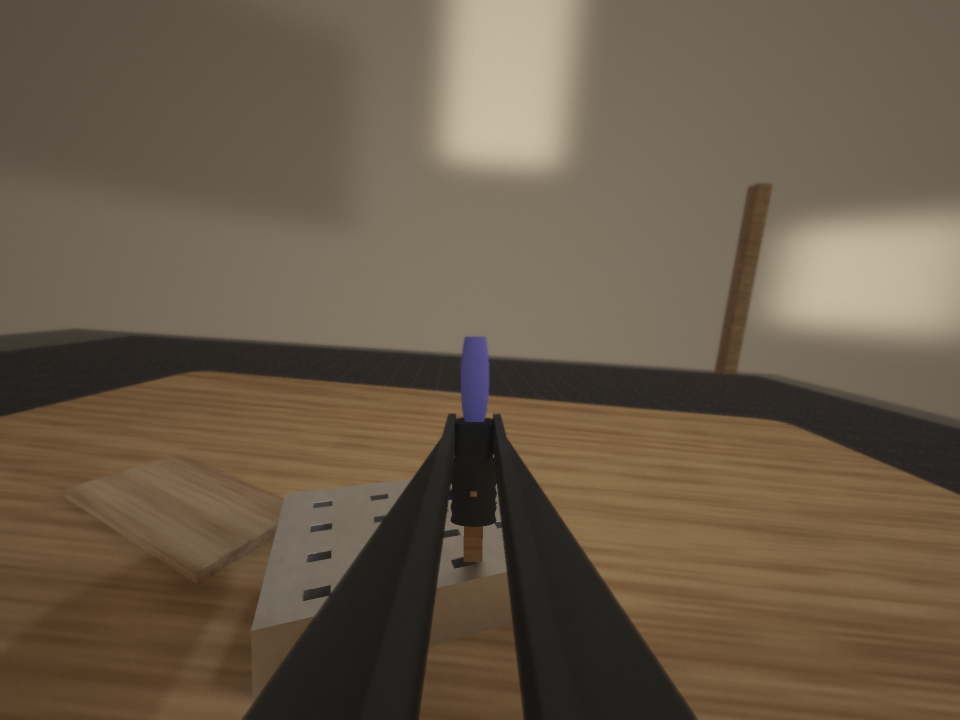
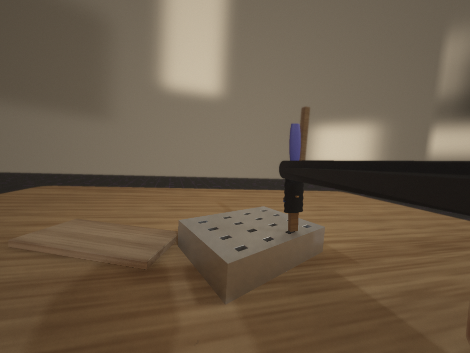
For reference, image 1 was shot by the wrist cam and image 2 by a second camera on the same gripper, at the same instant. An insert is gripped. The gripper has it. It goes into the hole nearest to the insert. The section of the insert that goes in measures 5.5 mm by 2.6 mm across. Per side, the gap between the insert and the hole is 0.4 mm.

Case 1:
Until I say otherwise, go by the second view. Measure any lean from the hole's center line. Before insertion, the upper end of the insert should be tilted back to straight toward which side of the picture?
Right
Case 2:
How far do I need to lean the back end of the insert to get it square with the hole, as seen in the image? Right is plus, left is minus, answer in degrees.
4°
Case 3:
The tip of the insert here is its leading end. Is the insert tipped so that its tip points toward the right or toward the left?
Its tip points toward the right.
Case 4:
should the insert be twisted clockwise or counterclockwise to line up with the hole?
counterclockwise
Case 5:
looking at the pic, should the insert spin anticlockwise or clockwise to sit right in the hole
anticlockwise
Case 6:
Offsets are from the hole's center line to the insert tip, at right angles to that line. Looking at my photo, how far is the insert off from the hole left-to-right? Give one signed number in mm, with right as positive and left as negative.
+2 mm
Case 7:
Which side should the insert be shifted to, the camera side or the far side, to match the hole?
The camera side, 2 mm.
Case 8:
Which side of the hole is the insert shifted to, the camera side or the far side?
The far side, 2 mm.
